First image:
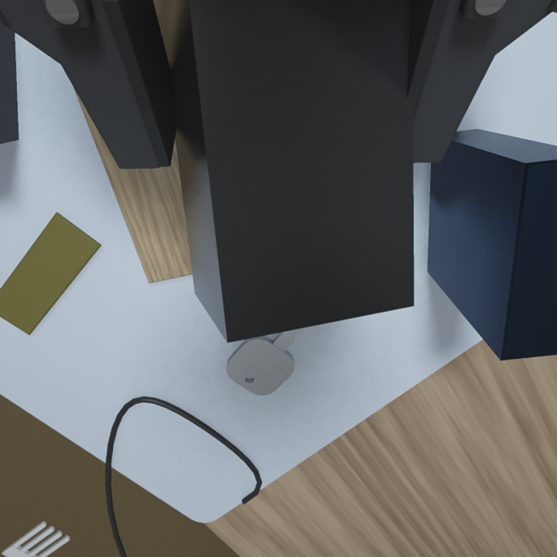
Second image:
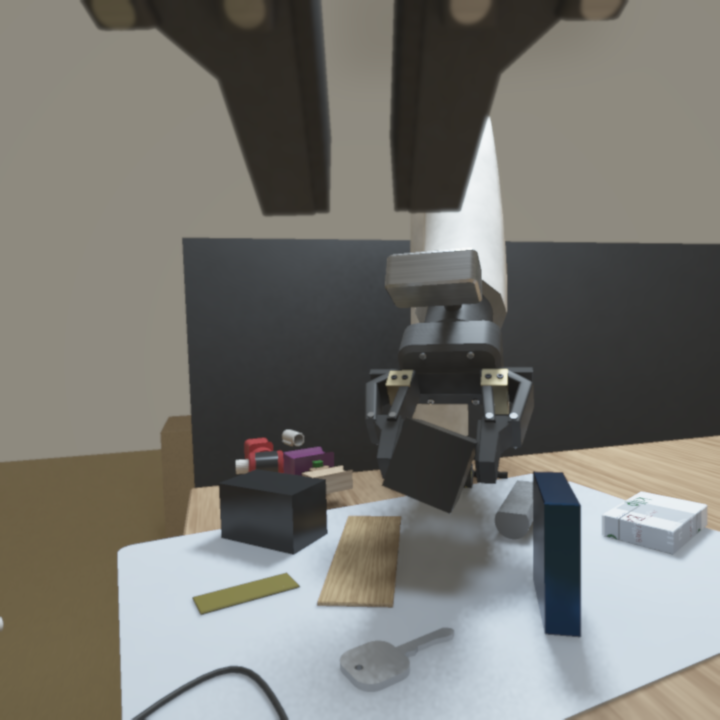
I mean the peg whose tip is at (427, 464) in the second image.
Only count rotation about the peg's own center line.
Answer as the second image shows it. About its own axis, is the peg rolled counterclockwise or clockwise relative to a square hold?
Clockwise

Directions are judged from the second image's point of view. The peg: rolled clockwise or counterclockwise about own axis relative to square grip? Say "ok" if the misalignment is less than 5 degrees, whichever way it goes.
Clockwise

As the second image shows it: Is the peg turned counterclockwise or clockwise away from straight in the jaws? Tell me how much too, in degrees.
Clockwise, 19.4 degrees
